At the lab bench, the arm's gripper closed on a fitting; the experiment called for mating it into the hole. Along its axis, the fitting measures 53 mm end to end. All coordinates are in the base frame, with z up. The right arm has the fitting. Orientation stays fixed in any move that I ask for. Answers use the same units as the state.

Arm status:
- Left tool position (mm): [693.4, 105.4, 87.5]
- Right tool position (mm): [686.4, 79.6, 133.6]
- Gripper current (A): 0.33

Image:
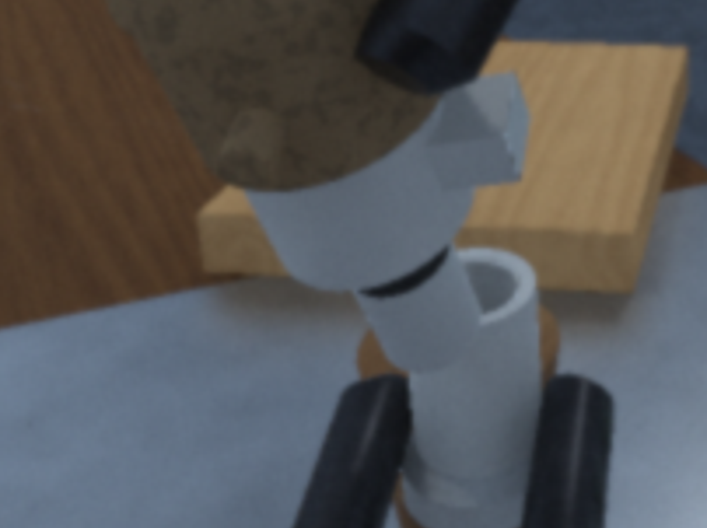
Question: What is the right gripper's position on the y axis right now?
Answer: 79.6 mm

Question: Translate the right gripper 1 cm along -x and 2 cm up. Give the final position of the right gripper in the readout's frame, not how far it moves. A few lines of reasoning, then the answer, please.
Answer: Now at [686.4, 79.6, 133.6]
Move by [-10.0, 0.0, 20.0]
x: 686.4 - 10.0 = 676.4
y: 79.6 + 0.0 = 79.6
z: 133.6 + 20.0 = 153.6
Final answer: [676.4, 79.6, 153.6]

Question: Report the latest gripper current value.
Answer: 0.33 A
